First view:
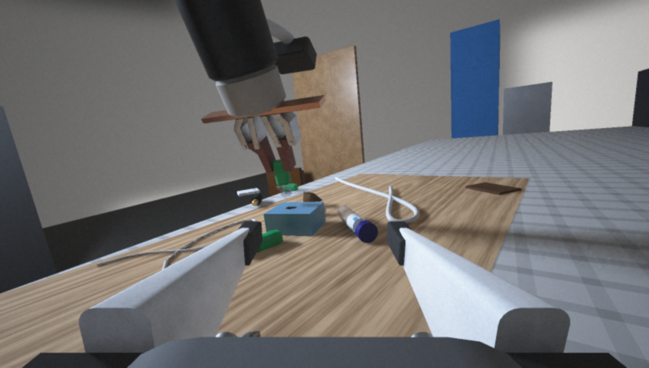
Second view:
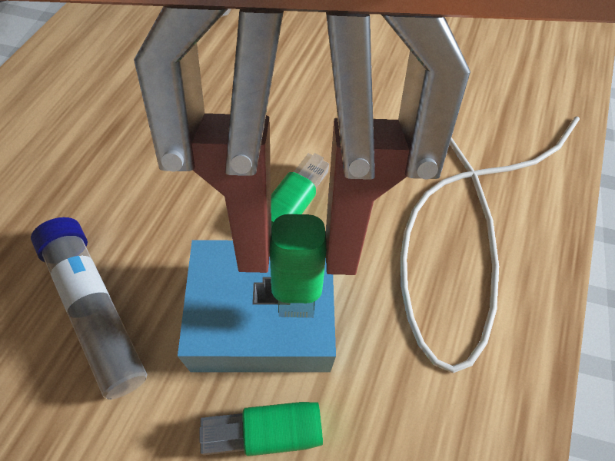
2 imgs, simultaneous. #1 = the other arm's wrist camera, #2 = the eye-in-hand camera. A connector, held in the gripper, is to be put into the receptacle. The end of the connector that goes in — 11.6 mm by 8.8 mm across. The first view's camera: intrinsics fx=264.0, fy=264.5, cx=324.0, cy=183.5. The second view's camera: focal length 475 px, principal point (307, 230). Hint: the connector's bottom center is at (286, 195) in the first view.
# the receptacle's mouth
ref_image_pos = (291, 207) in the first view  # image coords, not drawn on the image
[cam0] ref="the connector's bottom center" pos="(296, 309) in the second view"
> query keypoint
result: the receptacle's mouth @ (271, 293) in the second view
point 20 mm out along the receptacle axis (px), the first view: (288, 190)
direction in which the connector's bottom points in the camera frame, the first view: [0.15, 0.93, 0.34]
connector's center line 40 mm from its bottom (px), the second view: (298, 236)
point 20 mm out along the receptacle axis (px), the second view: (269, 271)
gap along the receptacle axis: 12 mm
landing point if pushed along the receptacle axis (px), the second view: (295, 320)
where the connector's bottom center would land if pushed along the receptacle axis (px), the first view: (288, 205)
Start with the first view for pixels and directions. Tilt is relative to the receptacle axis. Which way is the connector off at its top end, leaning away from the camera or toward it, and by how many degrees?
Toward the camera, 9°
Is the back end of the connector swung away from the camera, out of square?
No
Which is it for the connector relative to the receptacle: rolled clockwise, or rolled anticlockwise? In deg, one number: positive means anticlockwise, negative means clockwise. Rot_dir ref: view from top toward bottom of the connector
-1
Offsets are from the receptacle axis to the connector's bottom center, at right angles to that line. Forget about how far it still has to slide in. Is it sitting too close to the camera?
No
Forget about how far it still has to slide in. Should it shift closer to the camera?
Yes
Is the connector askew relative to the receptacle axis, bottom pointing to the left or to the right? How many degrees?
right, 4 degrees
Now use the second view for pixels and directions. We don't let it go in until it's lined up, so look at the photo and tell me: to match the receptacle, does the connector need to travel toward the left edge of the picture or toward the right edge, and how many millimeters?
Toward the left edge, 9 mm
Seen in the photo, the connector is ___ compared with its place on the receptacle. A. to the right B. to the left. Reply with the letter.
A
